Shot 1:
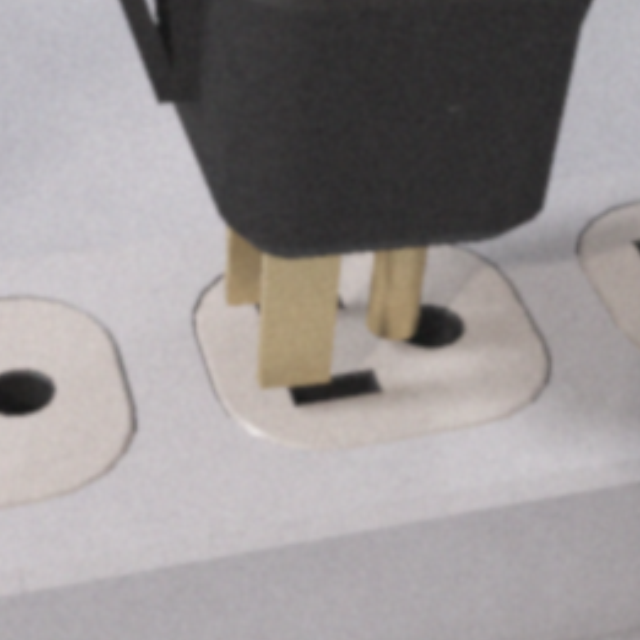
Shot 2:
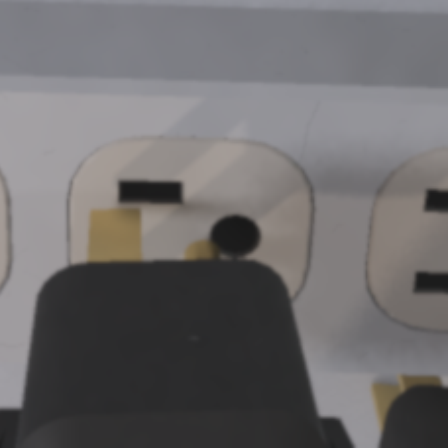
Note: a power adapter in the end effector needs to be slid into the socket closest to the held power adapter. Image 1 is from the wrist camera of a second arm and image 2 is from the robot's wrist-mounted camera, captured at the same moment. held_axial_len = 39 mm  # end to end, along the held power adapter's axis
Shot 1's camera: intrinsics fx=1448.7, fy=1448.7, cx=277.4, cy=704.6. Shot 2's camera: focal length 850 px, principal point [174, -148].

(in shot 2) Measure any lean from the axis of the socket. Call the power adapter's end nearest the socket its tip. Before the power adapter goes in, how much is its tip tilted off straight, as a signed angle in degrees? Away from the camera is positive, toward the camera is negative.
+1.7°

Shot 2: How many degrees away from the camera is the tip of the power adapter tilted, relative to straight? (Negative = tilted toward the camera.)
1.7°

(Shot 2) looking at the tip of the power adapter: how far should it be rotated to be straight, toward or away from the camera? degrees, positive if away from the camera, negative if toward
-1.7°

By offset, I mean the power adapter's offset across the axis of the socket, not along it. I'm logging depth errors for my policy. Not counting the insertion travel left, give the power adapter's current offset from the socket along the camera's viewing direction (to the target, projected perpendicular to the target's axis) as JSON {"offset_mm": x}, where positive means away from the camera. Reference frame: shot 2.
{"offset_mm": 1.4}

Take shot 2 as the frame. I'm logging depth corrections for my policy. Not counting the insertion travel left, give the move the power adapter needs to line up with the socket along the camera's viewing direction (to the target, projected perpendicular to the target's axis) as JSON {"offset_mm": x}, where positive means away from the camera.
{"offset_mm": -1.4}

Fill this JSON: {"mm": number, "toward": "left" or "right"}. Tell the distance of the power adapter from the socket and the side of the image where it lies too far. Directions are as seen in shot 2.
{"mm": 4.3, "toward": "left"}

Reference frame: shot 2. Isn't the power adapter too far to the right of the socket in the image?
No

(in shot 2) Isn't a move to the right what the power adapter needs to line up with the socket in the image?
Yes

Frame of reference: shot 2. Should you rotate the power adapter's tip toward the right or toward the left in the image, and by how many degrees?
Toward the right, 3.9°

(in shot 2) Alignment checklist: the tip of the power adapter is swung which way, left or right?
left

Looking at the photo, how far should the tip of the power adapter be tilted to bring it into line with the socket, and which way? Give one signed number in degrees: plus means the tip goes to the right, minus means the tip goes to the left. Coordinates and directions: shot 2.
3.9°
